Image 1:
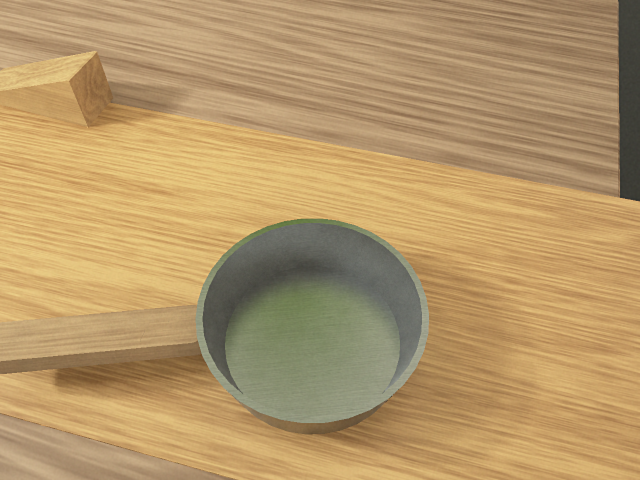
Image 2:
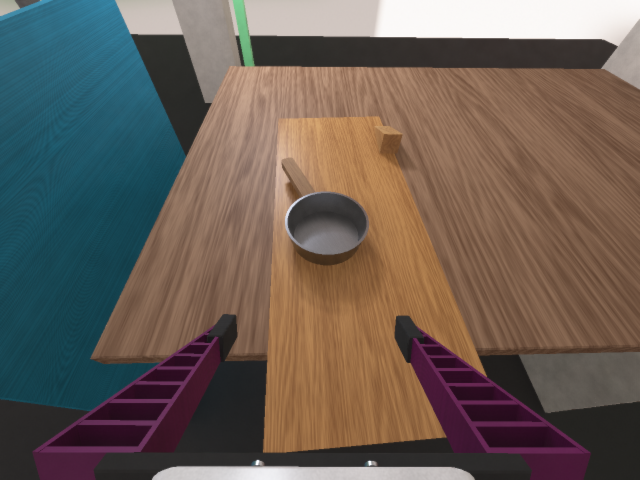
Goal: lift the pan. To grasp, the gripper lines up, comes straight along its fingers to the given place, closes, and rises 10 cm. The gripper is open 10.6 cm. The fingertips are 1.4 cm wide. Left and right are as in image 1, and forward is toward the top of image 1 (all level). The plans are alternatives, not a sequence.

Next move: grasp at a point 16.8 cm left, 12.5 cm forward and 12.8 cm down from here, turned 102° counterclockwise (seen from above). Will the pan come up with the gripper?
No

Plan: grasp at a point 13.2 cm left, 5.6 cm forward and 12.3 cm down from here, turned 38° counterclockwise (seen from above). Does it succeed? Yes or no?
No
